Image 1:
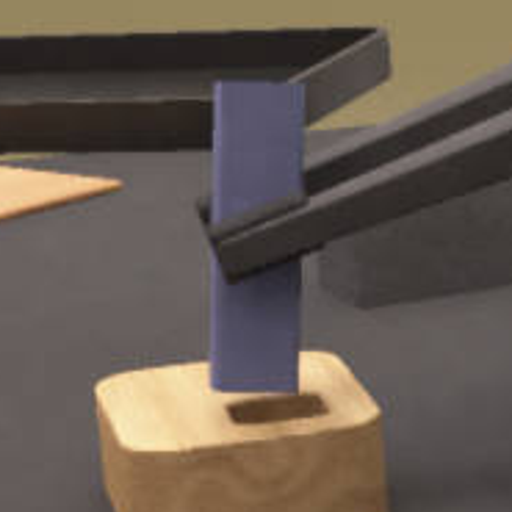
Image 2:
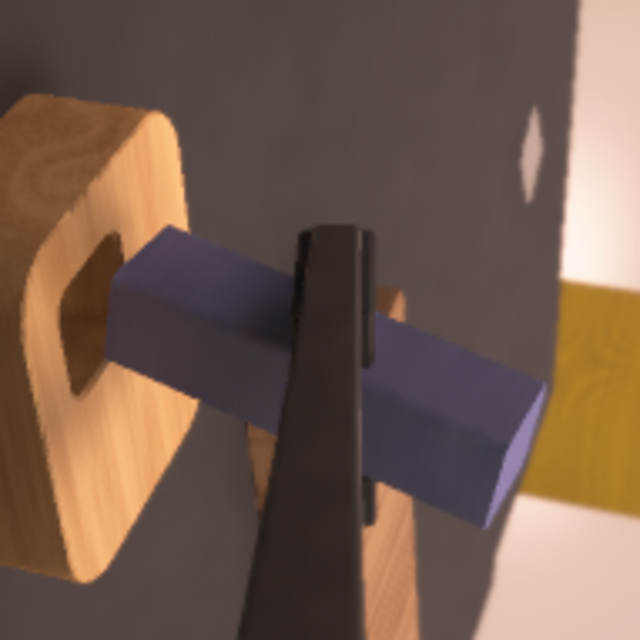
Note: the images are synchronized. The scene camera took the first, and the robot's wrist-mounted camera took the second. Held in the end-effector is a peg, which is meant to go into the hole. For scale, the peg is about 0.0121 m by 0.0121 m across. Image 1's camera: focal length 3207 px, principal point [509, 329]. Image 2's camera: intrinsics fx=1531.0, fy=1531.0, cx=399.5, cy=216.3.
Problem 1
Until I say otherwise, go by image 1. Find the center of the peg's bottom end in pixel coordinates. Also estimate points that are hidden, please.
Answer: [253, 389]
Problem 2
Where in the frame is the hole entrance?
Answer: [278, 407]
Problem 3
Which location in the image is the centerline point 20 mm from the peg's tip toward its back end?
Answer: [256, 249]
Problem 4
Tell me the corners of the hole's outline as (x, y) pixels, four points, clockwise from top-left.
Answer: [223, 402], [316, 390], [334, 413], [238, 425]
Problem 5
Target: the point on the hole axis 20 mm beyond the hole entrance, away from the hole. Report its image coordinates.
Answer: [265, 271]
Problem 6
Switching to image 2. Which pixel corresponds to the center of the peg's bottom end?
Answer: [138, 291]
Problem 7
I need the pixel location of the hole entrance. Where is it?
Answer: [96, 315]
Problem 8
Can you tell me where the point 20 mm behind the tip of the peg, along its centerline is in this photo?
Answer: [306, 364]
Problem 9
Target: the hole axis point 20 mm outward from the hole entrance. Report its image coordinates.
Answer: [275, 347]
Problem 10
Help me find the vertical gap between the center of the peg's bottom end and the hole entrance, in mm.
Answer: 3
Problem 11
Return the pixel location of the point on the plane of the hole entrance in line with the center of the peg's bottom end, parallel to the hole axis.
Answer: [109, 286]
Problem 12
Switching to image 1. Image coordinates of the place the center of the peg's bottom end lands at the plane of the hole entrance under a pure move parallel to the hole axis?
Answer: [255, 412]
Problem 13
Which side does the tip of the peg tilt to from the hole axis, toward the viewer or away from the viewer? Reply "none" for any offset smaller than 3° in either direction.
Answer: Toward
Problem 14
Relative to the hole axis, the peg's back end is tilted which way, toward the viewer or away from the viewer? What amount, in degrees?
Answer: 11° away
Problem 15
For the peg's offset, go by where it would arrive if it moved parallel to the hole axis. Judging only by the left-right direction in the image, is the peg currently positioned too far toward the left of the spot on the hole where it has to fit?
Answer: Yes
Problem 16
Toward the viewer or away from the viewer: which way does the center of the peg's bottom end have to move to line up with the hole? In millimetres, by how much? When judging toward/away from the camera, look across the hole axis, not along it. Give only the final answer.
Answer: 2 mm away
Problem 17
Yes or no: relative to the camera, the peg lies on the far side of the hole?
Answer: No
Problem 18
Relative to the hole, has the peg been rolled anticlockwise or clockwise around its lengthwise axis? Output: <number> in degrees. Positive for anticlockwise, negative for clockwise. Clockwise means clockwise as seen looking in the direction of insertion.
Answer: -4
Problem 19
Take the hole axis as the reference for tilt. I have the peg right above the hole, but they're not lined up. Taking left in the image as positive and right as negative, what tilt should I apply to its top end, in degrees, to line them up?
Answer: 6°
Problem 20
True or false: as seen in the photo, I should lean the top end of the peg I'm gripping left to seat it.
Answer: True
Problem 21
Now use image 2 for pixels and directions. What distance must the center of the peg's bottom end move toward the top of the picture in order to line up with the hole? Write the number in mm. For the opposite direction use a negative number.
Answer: -3
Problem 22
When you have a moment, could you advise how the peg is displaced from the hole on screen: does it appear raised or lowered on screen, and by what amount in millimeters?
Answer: Raised, 3 mm
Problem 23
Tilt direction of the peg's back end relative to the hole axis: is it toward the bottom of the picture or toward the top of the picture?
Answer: Down
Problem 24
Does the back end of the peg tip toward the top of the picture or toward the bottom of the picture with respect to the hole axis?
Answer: Down
